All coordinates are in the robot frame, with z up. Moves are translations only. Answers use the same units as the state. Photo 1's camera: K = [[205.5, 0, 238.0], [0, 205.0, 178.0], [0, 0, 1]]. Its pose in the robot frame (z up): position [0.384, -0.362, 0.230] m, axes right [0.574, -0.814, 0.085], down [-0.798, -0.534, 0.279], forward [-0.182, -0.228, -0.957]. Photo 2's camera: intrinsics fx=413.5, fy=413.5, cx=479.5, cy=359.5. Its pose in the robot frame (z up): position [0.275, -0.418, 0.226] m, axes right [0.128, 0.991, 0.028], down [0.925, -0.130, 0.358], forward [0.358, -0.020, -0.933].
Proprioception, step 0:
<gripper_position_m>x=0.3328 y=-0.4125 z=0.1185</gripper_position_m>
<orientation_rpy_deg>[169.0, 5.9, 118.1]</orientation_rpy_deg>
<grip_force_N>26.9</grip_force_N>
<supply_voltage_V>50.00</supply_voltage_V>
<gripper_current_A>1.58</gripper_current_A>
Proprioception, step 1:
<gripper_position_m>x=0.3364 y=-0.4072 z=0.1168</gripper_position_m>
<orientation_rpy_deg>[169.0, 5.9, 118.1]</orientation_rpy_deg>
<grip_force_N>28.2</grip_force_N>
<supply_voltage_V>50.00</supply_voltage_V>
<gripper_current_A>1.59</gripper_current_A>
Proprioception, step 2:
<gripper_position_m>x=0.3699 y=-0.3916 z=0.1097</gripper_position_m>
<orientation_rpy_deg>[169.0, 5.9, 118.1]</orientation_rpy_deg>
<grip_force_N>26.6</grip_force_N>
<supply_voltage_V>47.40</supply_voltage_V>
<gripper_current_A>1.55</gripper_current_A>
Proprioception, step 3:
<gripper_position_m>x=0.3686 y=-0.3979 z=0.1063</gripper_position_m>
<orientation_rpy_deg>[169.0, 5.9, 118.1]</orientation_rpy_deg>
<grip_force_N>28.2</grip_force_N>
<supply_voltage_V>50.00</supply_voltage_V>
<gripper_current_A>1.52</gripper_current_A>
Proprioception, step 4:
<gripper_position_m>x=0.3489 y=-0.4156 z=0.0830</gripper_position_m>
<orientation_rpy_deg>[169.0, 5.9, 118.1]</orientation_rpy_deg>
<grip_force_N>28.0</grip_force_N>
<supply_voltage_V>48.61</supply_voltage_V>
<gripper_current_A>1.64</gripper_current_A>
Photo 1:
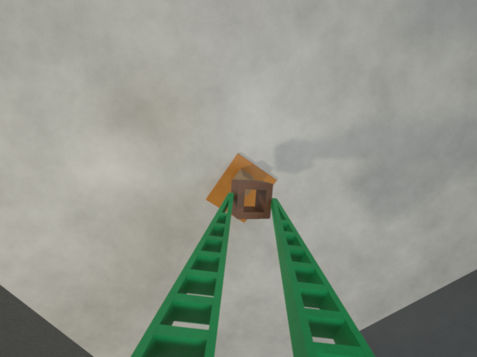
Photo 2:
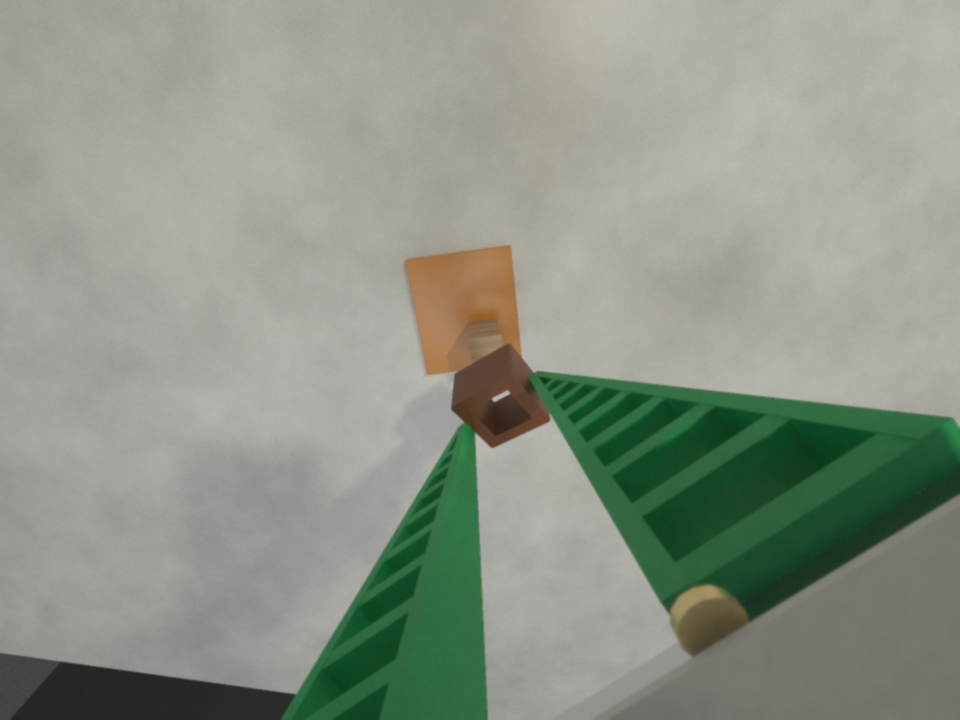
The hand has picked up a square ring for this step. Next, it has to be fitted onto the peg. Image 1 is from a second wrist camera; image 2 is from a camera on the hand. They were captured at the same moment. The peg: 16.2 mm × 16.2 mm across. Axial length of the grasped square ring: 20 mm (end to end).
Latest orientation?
[169.0, 5.9, 118.1]
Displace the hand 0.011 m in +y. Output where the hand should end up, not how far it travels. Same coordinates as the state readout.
x=0.3489 y=-0.4046 z=0.0830
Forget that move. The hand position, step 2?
x=0.3699 y=-0.3916 z=0.1097
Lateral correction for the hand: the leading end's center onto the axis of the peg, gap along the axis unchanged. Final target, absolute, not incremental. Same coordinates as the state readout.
x=0.3489 y=-0.4195 z=0.0830
